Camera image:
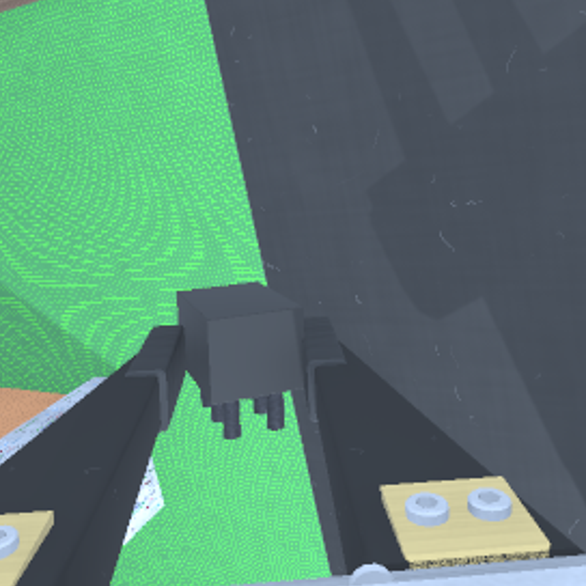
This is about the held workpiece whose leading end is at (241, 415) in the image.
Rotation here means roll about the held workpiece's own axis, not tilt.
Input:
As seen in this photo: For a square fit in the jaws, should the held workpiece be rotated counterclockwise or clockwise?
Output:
clockwise
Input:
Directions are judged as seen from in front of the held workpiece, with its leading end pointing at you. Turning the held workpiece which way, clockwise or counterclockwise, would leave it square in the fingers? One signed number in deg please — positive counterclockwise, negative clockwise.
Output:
18
